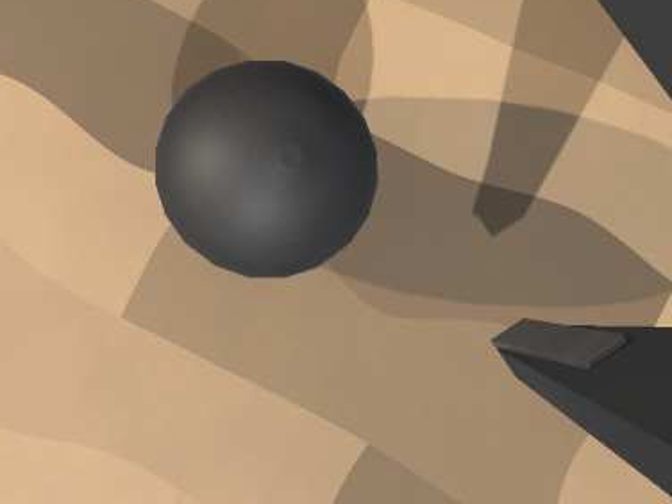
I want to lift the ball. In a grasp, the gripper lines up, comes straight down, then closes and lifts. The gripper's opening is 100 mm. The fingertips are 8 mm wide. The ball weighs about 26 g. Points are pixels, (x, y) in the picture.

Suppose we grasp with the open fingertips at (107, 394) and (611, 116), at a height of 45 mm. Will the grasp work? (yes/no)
no
